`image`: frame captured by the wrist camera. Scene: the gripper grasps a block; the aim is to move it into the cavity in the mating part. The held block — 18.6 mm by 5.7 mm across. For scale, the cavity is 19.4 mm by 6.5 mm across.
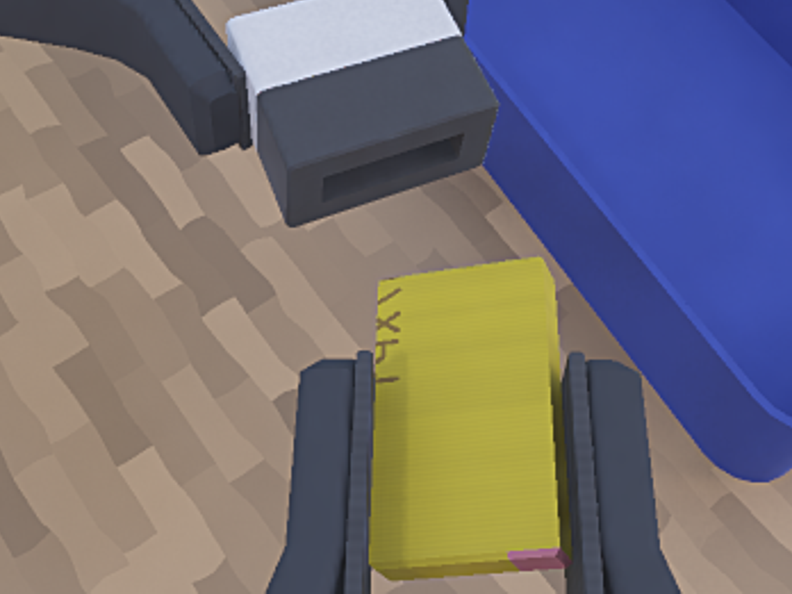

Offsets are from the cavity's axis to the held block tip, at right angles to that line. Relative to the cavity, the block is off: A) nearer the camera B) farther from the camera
A
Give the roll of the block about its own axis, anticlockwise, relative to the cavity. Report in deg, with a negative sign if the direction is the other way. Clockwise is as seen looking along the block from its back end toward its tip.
24
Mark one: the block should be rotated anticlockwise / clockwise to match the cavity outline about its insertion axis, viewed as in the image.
clockwise
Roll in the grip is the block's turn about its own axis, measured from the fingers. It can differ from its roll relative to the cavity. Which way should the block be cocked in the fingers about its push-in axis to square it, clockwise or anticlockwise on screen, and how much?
clockwise, 18°
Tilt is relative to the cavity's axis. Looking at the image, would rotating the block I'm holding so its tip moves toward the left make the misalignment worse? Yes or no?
No
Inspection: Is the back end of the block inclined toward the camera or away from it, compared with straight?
The back end is inclined 9° toward the camera.
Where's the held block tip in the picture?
(466, 276)
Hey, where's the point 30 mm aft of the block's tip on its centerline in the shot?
(470, 567)
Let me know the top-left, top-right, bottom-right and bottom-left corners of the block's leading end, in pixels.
(385, 278), (538, 256), (548, 275), (398, 296)
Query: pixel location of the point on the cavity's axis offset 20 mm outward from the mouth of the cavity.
(457, 303)
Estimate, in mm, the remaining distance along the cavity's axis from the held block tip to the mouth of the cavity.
21.3 mm
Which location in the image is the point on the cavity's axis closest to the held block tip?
(462, 313)
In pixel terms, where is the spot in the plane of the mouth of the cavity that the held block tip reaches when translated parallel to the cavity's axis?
(392, 124)
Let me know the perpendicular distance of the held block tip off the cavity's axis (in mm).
10.9 mm
